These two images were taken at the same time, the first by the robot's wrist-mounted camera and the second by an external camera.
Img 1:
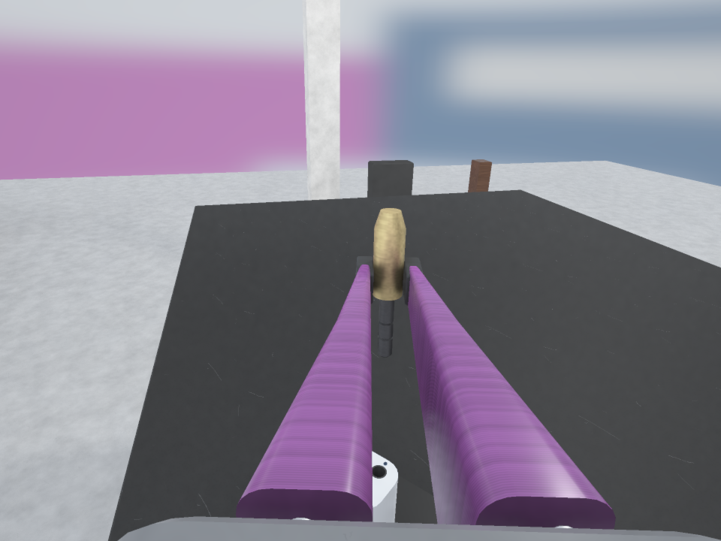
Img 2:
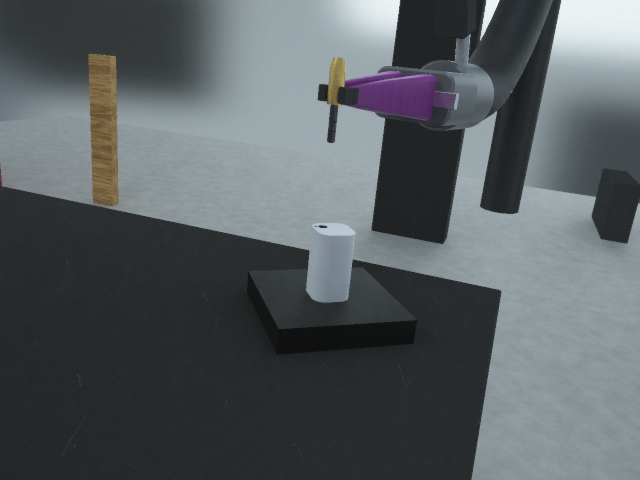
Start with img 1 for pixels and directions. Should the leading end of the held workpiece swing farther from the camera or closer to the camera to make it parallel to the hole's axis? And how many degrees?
0 deg

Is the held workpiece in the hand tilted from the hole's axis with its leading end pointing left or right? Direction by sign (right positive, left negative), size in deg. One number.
0

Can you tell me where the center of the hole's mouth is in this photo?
[378, 471]

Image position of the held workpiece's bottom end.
[384, 354]

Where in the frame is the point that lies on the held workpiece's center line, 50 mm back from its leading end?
[389, 248]

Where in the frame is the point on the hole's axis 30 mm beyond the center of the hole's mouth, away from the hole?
[380, 426]

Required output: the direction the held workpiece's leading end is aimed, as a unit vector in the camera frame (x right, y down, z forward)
[-0.01, 0.92, 0.40]

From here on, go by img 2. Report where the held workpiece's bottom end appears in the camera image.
[330, 142]

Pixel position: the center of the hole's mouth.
[322, 226]

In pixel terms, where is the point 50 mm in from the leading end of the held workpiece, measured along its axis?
[337, 78]

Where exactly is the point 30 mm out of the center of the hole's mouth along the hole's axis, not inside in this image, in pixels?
[326, 192]

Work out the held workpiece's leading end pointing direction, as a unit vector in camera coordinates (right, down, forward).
[-0.10, 0.95, 0.31]

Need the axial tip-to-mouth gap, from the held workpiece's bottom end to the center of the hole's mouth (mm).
71 mm

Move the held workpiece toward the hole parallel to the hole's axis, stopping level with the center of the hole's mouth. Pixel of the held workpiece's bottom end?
[322, 226]

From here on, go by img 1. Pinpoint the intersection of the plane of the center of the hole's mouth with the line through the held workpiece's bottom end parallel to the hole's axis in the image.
[378, 471]
